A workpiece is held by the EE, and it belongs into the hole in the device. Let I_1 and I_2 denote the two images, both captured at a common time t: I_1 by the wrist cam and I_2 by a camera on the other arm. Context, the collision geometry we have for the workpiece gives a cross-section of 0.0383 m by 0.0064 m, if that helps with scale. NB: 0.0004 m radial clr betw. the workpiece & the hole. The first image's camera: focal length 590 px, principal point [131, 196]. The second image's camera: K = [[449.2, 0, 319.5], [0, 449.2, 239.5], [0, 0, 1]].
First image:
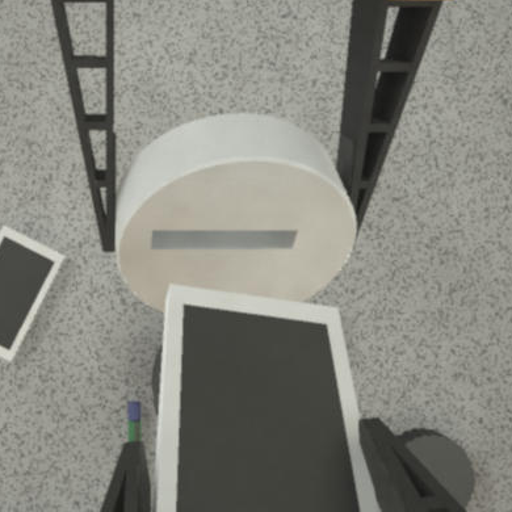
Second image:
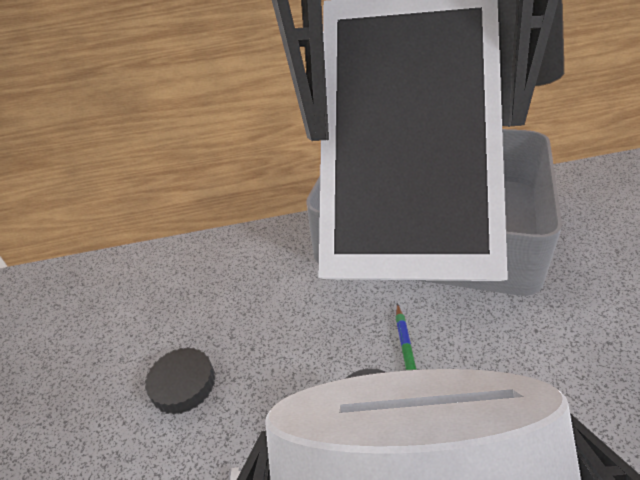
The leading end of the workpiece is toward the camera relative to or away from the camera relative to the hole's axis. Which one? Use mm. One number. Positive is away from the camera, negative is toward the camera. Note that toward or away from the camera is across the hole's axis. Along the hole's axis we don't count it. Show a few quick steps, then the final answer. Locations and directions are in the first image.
The first image: leading end at [250, 304], hole at [223, 239]
The second image: leading end at [409, 279], hole at [427, 400]
Let g be the gap along the axis, d the offset away from the first image's camera, and s the offset to the right in the first image
s ≈ 3.1 mm
In the first image it looks 15.5 mm out along the axis: 0.73 g + 0.68 d - 0.01 s = 15.5
In the second image it looks 24.5 mm out along the axis: 0.97 g + 0.22 d - 0.09 s = 24.5
Solving: g = 26.9 mm, d = -6.1 mm
Final answer: -6.1
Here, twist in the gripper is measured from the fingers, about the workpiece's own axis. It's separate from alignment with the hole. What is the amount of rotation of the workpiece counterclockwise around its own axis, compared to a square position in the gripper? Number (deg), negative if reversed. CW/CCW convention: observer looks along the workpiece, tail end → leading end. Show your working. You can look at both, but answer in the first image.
Across its leading end, its midline runs from [167, 292] to [332, 315]
Square in the fingers, that would run from [167, 305] to [337, 303]
So it's rolled about 14° clockwise
Final answer: -14
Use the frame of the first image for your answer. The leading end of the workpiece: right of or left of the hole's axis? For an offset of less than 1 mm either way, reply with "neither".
right
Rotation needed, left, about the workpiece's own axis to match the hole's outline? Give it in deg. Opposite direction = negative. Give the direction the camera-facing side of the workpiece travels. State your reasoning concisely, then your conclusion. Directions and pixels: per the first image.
Across its leading end, its midline runs from [167, 292] to [332, 315]
Matched to the hole, that would run from [167, 296] to [334, 312]
So it's rolled about 4° right
Final answer: 4
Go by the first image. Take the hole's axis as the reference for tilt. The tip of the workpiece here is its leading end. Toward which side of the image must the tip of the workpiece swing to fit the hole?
Left
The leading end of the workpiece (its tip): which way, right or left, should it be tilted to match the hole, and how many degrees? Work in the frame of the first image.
Left, 7°
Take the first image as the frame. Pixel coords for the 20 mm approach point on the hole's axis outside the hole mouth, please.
[235, 298]
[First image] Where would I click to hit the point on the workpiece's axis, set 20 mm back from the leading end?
[255, 383]
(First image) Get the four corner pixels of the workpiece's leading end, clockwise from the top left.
[169, 283], [337, 307], [328, 323], [165, 301]
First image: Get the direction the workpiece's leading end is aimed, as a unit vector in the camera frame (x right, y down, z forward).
[0.09, -0.68, 0.73]
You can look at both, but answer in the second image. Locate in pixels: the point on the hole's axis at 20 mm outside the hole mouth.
[415, 309]
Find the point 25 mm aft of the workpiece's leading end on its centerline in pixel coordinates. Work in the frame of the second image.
[408, 165]
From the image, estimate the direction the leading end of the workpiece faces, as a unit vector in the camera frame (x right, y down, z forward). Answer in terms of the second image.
[-0.02, 0.99, -0.13]
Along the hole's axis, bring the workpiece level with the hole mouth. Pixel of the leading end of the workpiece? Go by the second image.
[426, 409]
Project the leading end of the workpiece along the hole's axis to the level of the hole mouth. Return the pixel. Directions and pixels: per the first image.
[231, 222]
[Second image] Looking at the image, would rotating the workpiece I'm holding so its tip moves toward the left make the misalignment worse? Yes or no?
Yes
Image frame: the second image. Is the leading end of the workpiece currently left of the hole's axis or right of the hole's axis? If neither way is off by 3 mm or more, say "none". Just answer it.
none
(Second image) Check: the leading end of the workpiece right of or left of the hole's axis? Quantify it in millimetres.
0.5 mm left
